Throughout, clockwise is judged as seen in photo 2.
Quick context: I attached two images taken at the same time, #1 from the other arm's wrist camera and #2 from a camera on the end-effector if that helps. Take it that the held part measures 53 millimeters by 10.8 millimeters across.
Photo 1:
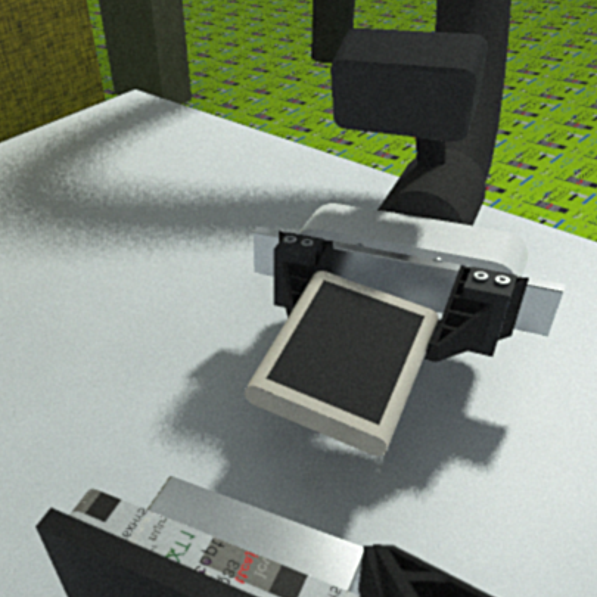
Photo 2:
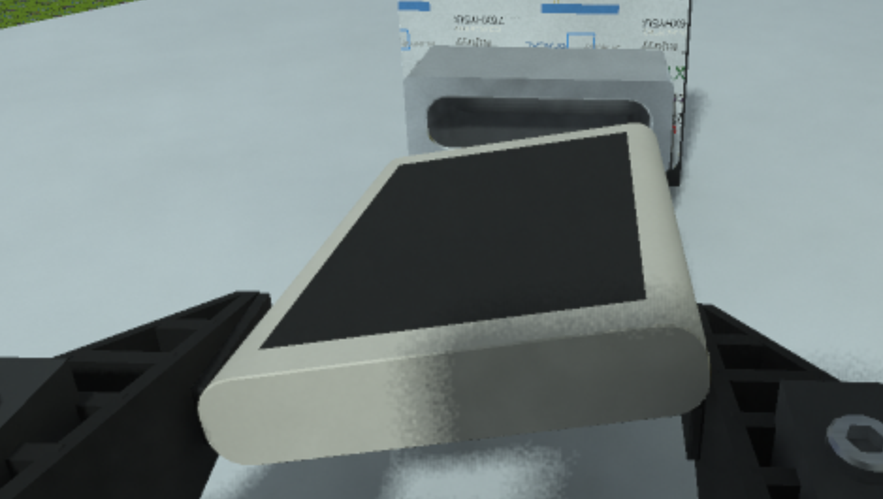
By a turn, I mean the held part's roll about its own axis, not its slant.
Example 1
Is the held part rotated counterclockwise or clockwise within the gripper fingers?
counterclockwise
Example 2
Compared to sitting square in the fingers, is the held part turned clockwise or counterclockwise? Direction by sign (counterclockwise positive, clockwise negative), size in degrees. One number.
10
